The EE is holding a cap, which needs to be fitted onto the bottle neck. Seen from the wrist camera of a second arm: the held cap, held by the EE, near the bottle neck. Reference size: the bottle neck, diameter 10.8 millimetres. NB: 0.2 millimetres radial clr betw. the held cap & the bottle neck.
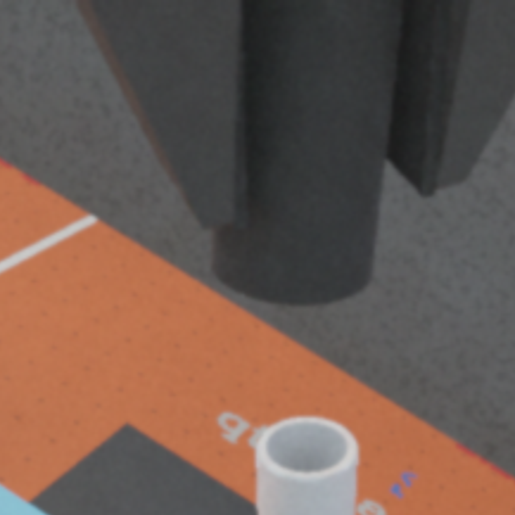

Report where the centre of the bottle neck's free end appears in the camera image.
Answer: [306, 446]
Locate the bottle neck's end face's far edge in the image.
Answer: [306, 416]
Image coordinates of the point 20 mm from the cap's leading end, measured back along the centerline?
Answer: [305, 59]
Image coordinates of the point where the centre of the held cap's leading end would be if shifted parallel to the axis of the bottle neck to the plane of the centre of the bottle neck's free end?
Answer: [292, 423]
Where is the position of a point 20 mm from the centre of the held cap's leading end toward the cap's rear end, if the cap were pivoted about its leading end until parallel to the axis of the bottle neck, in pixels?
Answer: [291, 65]
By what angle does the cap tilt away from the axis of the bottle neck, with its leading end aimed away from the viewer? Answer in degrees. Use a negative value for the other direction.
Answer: -4
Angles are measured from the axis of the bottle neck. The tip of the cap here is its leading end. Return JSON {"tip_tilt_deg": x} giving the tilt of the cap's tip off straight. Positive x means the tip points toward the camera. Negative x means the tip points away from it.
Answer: {"tip_tilt_deg": 4}
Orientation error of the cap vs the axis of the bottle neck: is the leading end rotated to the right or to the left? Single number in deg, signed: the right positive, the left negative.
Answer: -4
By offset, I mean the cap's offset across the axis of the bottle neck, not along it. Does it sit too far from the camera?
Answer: Yes.
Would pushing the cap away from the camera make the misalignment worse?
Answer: Yes
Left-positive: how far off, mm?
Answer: 1.6 mm
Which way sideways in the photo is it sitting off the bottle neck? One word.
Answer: left
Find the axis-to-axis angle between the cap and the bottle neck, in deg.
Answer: 5 degrees
